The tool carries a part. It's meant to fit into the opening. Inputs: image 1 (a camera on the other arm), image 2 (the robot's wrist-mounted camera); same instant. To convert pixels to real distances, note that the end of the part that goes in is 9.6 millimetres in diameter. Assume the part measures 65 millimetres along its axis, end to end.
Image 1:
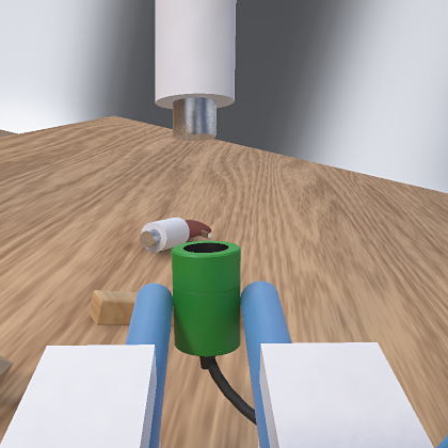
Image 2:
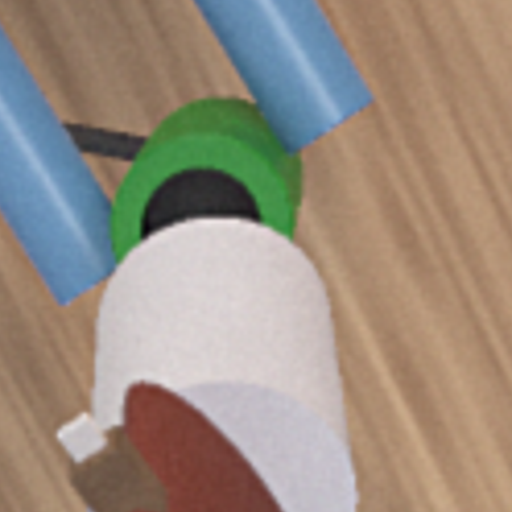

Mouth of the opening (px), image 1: (205, 247)
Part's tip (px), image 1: (194, 137)
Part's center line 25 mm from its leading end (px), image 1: (195, 17)
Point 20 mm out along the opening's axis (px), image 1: (204, 158)
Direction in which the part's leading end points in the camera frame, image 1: [0.00, 0.99, 0.14]
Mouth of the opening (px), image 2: (200, 228)
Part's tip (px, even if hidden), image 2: (211, 289)
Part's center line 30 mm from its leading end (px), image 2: (219, 464)
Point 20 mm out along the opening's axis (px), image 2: (181, 276)
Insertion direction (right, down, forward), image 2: [0.18, -0.39, 0.90]
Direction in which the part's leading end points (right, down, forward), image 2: [0.08, -0.55, 0.83]
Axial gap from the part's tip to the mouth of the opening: 24 mm
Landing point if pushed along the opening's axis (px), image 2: (232, 230)
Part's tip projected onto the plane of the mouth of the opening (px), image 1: (196, 246)
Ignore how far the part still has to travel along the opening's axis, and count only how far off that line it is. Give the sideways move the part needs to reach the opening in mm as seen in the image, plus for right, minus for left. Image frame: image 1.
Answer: +2 mm
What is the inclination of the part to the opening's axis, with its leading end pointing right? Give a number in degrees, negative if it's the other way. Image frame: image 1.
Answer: -2
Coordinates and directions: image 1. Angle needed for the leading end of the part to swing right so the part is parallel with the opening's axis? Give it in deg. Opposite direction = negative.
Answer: 2
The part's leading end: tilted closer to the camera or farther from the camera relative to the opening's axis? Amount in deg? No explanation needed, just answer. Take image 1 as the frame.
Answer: Closer, 11 degrees
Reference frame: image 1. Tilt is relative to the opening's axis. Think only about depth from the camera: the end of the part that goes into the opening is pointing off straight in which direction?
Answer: Toward the camera
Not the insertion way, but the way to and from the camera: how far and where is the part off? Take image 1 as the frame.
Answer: 2 mm too far from the camera
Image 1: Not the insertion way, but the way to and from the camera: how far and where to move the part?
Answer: 2 mm closer to the camera
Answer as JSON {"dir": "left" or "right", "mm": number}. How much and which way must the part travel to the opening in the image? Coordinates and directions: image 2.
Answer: {"dir": "left", "mm": 3}
